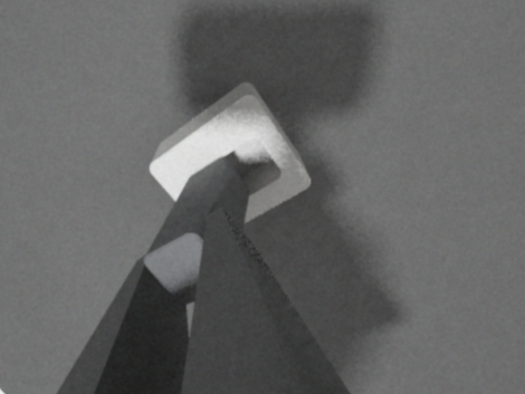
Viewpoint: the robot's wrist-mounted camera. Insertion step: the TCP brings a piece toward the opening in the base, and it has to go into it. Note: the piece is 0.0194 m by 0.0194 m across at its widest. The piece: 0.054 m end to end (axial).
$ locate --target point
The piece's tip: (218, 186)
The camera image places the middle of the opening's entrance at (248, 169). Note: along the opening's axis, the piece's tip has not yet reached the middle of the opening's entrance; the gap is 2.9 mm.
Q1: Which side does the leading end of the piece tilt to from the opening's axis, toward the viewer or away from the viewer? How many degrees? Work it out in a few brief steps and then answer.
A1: Leading end at (218, 186)
50 mm back along its center line: (190, 263)
If it were straight, that would be at (215, 268)
The difference has a component of 4.0 px toward the viewer
At about 2.86 px/mm, that's 4.0 / 2.86 = 1.4 mm
Its tail end leans asin(1.4 / 50) = 2° that way, so its leading end points away from the viewer
So: away, 2°
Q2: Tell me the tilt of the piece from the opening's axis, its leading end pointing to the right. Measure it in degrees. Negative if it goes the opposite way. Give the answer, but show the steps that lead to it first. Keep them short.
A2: Leading end at (218, 186)
50 mm back along its center line: (190, 263)
If it were straight, that would be at (215, 268)
The difference has a component of 24.6 px to the left
At about 3.61 px/mm, that's 24.6 / 3.61 = 6.8 mm
Its tail end leans asin(6.8 / 50) = 8° that way, so its leading end points to the right
So: 8
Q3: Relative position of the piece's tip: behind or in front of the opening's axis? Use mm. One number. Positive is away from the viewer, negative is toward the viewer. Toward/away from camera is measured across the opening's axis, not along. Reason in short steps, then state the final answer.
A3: Leading end at (218, 186), opening at (248, 169)
Gap along the axis ≈ 2.9 mm
Pushed straight in, it lands at (218, 183)
Its miss has a component of 11.9 px away from the viewer
Scale that way ≈ 2.29 px/mm
Offset = 11.9 / 2.29 = 5.2 mm
So: 5.2
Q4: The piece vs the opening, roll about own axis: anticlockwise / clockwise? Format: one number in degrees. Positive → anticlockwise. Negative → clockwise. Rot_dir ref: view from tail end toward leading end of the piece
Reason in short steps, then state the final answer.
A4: Across its leading end, its midline runs from (205, 168) to (231, 203)
Matched to the opening, that would run from (205, 168) to (231, 203)
So it's rolled about 0°
So: 0
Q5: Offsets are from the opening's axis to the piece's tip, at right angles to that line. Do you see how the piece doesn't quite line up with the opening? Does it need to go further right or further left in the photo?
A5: It needs to go further right.
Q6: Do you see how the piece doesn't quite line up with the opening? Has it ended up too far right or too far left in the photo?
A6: It's ended up too far left.
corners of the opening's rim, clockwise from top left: (212, 164), (256, 135), (284, 175), (241, 201)
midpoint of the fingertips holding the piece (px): (195, 251)
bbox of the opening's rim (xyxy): [212, 135, 284, 201]
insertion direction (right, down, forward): [0.10, -0.50, 0.86]
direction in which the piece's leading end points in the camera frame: [0.23, -0.47, 0.85]
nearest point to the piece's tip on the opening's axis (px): (248, 173)
